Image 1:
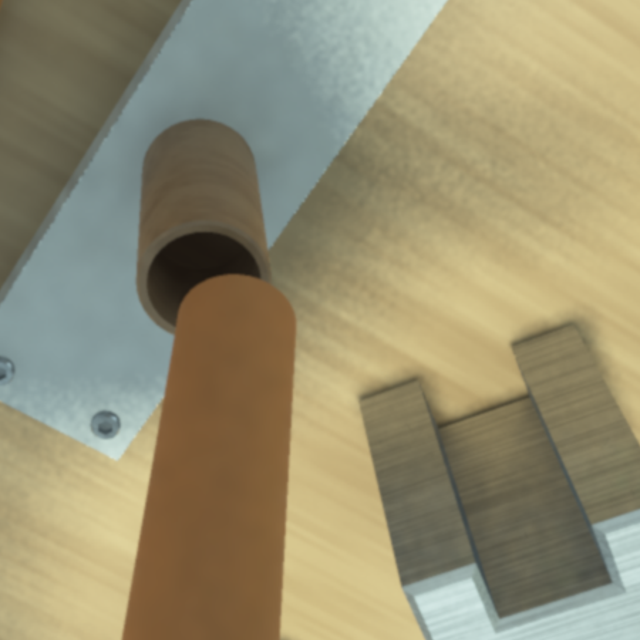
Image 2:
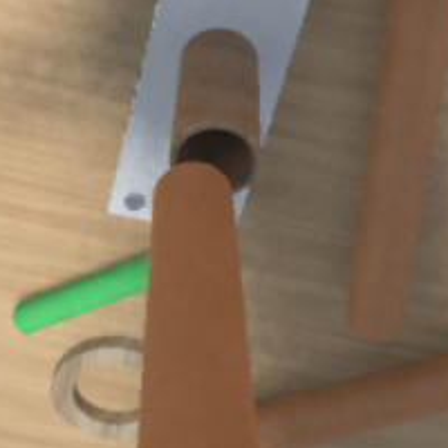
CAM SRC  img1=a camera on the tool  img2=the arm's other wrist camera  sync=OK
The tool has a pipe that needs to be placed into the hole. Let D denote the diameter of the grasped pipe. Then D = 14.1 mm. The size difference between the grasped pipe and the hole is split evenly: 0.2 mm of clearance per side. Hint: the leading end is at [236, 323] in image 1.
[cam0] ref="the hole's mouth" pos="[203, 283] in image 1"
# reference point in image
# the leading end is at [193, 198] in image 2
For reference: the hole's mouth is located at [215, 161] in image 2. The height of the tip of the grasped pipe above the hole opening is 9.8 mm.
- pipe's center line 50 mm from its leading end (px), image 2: [196, 385]
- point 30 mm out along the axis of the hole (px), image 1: [209, 414]
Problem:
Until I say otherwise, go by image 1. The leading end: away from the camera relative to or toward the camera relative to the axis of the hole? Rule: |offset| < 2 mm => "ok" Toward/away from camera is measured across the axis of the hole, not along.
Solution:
ok
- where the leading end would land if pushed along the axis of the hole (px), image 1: [233, 285]
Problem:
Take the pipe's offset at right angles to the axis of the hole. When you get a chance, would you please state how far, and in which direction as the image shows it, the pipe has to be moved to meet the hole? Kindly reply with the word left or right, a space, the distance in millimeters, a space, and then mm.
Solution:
left 3.7 mm
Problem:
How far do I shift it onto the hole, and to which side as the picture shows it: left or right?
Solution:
3.7 mm to the left
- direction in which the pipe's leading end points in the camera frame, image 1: [0.12, -0.56, 0.82]
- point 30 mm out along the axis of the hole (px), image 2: [210, 274]
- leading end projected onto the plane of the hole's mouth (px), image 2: [195, 165]
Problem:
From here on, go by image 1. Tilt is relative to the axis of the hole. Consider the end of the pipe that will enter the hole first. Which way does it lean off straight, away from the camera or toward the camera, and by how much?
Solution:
Toward the camera, 8°
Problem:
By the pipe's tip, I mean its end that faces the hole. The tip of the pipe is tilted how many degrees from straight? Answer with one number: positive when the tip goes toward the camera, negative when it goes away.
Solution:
+8°
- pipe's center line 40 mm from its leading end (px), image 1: [207, 579]
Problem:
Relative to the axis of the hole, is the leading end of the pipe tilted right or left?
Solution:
right
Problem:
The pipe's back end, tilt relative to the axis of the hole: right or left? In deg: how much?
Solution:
left, 7°
